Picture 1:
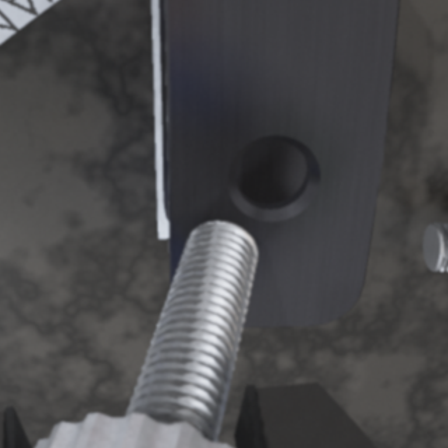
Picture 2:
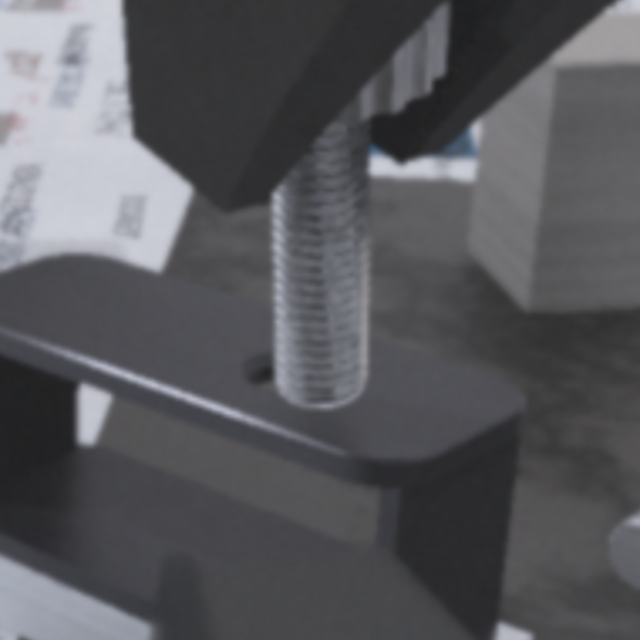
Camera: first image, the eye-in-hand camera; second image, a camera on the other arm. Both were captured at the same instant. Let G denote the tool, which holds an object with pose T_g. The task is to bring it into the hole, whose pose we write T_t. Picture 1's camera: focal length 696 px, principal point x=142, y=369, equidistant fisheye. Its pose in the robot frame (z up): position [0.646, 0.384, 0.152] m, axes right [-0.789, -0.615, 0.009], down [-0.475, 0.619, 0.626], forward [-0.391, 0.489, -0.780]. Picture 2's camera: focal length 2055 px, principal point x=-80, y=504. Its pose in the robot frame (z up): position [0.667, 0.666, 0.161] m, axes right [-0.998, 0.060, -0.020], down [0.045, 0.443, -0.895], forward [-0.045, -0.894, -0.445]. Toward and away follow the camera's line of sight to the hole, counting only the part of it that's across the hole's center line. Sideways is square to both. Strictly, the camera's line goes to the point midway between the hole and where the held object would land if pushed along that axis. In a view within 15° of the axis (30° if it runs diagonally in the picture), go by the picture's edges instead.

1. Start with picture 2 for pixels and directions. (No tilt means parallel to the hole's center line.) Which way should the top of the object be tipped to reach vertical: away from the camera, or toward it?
away
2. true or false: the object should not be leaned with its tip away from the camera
true
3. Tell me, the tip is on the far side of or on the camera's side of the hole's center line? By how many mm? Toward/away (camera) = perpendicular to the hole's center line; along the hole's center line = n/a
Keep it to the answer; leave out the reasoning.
Camera's side, 13 mm
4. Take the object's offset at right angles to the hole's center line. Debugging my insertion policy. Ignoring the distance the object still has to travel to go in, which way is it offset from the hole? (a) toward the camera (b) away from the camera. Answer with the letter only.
a
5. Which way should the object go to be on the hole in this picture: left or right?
left
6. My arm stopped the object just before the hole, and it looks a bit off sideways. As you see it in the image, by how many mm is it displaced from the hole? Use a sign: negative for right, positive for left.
-4 mm
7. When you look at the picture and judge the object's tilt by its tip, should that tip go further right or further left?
The tip should go further left.
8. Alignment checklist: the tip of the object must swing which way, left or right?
left
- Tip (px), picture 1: x=222, y=249
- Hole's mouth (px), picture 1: x=274, y=179
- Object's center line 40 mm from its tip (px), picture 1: x=168, y=439
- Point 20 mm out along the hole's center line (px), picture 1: x=299, y=237
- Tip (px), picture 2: x=320, y=384
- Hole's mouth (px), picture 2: x=294, y=371
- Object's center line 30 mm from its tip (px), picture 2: x=321, y=194
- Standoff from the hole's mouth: 4 mm
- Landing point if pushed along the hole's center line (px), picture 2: x=318, y=411
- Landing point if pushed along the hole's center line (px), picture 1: x=219, y=238
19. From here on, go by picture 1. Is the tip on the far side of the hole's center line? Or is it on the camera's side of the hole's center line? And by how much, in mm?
Far side, 7 mm
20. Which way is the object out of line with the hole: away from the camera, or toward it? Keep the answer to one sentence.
It is out of line away from the camera.
